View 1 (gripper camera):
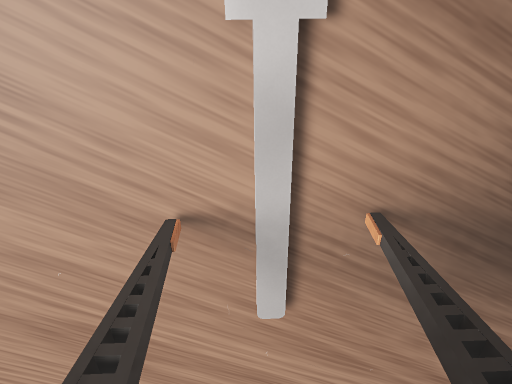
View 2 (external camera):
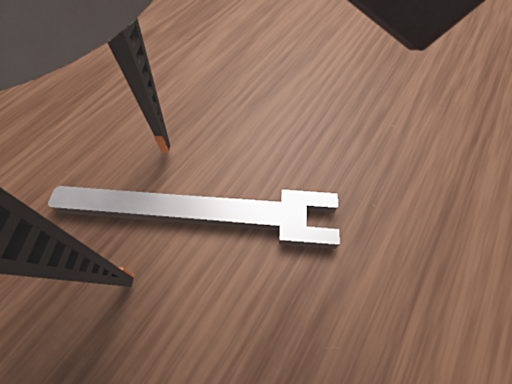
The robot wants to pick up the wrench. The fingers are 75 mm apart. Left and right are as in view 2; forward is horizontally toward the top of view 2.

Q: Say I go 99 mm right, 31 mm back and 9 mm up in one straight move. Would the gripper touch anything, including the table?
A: No
